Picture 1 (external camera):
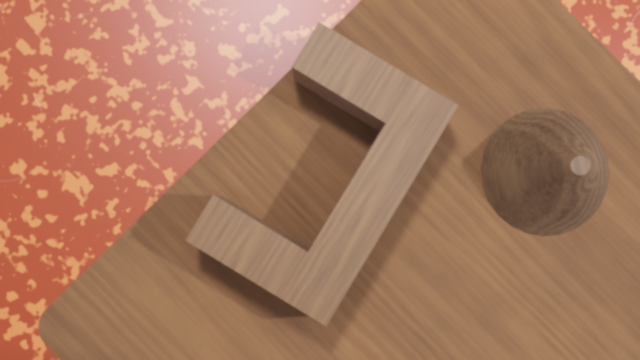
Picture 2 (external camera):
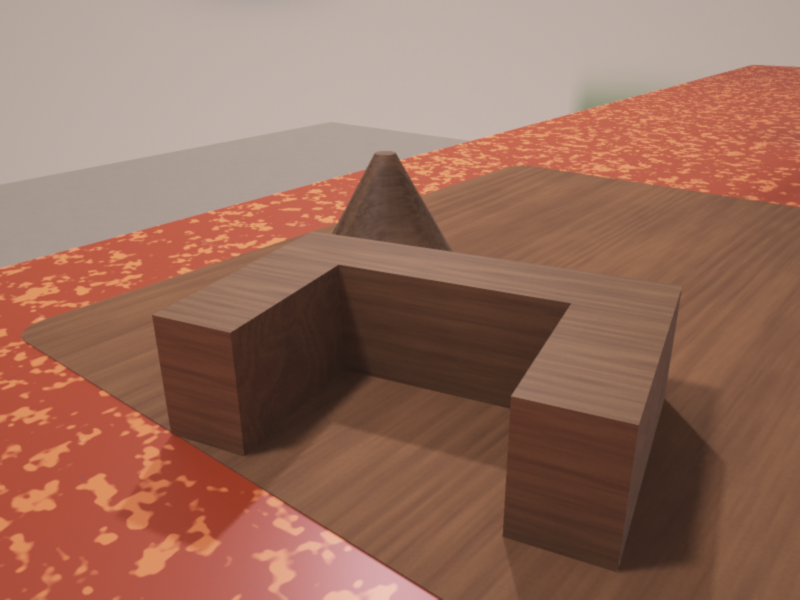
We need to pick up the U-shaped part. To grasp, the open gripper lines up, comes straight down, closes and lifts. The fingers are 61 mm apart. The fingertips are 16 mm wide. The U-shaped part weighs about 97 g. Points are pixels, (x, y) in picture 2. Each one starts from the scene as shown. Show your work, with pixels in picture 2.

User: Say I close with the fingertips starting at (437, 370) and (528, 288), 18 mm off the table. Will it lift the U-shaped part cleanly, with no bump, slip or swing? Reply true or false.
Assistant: Way in: clear.
The fingers overlap it by 15 mm from their tips.
Width at the pads: 23 mm
Once gripped, the pads press on it head-on.
Weight: about 97 g
Center of mass: (438, 347), 19 mm horizontally from the middle of where it's gripped
The pads can hold that.
Answer: true

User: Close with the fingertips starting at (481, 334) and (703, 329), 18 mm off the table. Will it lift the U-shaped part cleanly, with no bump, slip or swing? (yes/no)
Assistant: Way in: a finger hits the U-shaped part at (487, 290).
Answer: no

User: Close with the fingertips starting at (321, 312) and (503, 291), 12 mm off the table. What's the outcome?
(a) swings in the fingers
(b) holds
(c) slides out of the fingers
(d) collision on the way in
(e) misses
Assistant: Way in: a finger hits the U-shaped part at (302, 259).
Answer: d

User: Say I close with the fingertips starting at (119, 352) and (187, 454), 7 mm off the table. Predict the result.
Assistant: Way in: clear.
The fingers overlap it by 27 mm from their tips.
They only catch its edge, so the first finger pushes it aside.
Answer: A finger catches its edge, and pushes it aside.

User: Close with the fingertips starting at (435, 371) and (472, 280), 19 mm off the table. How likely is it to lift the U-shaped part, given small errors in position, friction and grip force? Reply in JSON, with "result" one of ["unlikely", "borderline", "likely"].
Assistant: Way in: clear.
The fingers overlap it by 14 mm from their tips.
Width at the pads: 26 mm
Once gripped, the pads press on it head-on.
Weight: about 97 g
Center of mass: (438, 347), 16 mm horizontally from the middle of where it's gripped
The pads can hold that.
Answer: {"result": "likely"}

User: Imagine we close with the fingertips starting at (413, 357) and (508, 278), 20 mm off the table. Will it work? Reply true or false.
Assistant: Way in: clear.
The fingers overlap it by 13 mm from their tips.
Width at the pads: 24 mm
Once gripped, the pads press on it head-on.
Weight: about 97 g
Center of mass: (438, 347), 16 mm horizontally from the middle of where it's gripped
The pads can hold that.
Answer: true

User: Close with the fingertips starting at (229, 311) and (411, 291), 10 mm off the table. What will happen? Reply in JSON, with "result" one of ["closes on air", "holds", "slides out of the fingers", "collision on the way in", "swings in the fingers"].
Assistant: Way in: clear.
The fingers overlap it by 24 mm from their tips.
They meet a corner or a slope.
That's too steep for friction to hold.
Answer: {"result": "slides out of the fingers"}

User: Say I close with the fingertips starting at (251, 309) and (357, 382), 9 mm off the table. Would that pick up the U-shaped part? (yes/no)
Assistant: Way in: clear.
The fingers overlap it by 24 mm from their tips.
Width at the pads: 33 mm
Once gripped, the pads press on it head-on.
Weight: about 97 g
Center of mass: (438, 347), 46 mm horizontally from the middle of where it's gripped
The pads can hold that.
Answer: yes
